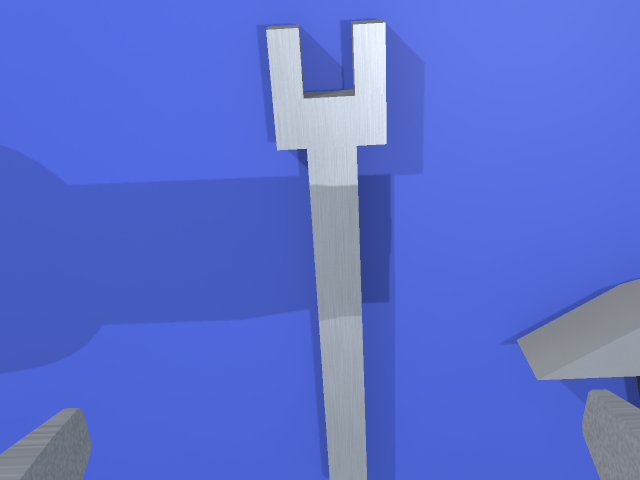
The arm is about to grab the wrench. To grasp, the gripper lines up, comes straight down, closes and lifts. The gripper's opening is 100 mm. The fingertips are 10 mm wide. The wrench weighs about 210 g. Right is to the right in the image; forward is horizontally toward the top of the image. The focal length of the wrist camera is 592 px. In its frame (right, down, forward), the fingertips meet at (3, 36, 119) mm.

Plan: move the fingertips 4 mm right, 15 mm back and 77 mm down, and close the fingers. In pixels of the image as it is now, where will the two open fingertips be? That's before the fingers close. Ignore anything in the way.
(188, 293) and (492, 281)

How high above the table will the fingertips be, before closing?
12 mm

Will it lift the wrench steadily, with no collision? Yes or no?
No
